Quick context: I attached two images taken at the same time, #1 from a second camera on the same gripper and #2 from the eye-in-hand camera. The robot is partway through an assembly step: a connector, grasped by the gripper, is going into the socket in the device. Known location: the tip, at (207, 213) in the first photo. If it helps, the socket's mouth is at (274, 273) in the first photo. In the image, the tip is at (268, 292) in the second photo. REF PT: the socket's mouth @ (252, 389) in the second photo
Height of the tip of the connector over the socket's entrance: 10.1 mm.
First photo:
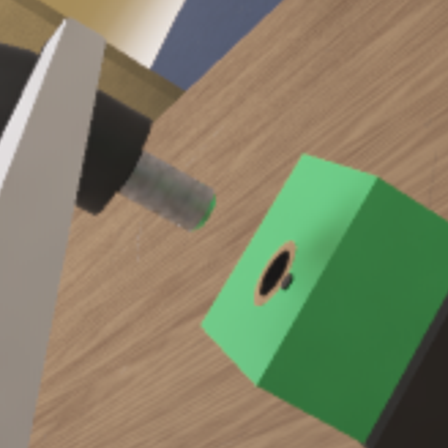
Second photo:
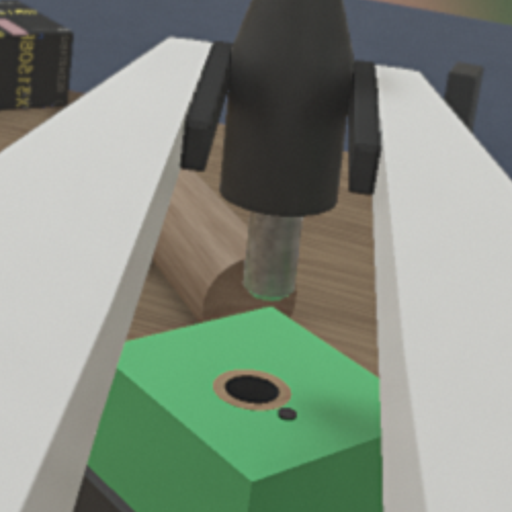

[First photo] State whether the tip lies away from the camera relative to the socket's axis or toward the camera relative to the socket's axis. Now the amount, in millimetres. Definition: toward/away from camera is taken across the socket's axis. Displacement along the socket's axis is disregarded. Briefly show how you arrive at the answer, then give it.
The first photo: tip at (207, 213), socket at (274, 273)
The second photo: tip at (268, 292), socket at (252, 389)
Let g be the gap along the axis, d the offset away from the first photo's camera, and s the offset downward in the first photo
s ≈ -1.9 mm
In the first photo it looks 10.1 mm out along the axis: 0.95 g + 0.32 d = 10.1
In the second photo it looks 0.3 mm across the axis (right is positive): -0.68 d - 0.73 s = 0.3
Solving: g = 10.1 mm, d = 1.6 mm
Final answer: Away, 1.6 mm

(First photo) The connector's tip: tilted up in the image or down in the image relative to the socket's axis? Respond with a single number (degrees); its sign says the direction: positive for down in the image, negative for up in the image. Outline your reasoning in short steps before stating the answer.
Tip at (207, 213)
20 mm back along its center line: (50, 126)
If it were straight, that would be at (53, 123)
The difference has a component of 4.5 px down in the image
At about 9.41 px/mm, that's 4.5 / 9.41 = 0.5 mm
Its rear end leans asin(0.5 / 20) = 1° that way, so its tip points up in the image
Final answer: -1

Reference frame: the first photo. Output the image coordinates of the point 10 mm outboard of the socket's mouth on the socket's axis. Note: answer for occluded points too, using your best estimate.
(201, 230)

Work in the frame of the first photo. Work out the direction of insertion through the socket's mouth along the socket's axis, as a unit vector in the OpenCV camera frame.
[0.78, 0.54, 0.31]

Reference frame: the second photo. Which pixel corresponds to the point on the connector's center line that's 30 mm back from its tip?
(297, 14)

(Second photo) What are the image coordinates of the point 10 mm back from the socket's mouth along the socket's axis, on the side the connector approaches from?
(264, 303)

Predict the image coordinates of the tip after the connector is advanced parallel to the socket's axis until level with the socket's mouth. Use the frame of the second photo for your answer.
(256, 378)

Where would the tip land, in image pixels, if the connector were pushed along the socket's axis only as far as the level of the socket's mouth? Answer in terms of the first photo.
(279, 256)

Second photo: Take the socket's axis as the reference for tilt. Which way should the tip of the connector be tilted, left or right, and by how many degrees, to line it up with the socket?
Left, 2 degrees
